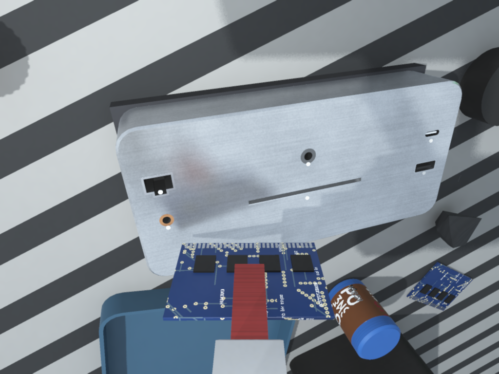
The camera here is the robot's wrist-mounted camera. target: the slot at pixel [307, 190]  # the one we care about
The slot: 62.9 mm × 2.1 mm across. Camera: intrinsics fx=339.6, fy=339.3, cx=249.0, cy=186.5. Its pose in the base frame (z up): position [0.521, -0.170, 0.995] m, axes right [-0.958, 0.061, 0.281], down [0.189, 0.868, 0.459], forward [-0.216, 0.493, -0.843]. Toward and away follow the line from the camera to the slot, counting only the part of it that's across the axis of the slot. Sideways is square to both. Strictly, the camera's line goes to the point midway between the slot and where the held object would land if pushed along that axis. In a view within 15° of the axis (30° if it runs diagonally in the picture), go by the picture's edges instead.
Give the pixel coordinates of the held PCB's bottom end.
(248, 243)

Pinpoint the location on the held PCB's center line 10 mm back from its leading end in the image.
(248, 258)

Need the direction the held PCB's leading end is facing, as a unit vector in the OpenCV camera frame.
[-0.01, -0.48, 0.88]

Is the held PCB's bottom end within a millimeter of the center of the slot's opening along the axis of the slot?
no

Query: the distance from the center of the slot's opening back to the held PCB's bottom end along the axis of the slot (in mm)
15.1 mm

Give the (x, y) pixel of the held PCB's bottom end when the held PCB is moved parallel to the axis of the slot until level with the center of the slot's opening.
(240, 226)

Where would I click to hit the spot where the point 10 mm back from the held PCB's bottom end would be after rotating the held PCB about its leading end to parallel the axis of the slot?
(254, 257)

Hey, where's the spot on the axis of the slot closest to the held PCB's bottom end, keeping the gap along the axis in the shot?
(320, 205)

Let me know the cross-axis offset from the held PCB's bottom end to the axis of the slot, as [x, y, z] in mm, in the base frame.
[-37.0, -12.7, 0.0]

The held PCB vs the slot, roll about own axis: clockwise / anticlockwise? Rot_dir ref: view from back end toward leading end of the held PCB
clockwise

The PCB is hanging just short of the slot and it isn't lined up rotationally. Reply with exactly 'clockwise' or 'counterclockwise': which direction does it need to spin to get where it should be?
counterclockwise

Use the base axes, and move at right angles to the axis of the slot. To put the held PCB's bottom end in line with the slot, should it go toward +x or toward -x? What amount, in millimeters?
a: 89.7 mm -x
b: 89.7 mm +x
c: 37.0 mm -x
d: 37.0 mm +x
c

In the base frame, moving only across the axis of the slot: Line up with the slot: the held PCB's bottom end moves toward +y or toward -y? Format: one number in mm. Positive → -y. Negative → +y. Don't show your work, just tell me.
+12.7

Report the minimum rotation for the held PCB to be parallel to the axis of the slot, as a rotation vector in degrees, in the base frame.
[-1, -16, 0]

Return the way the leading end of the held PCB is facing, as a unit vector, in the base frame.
[-0.27, 0.01, -0.96]

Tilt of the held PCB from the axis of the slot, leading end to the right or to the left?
right

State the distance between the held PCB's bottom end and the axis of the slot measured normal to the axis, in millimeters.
39.1 mm
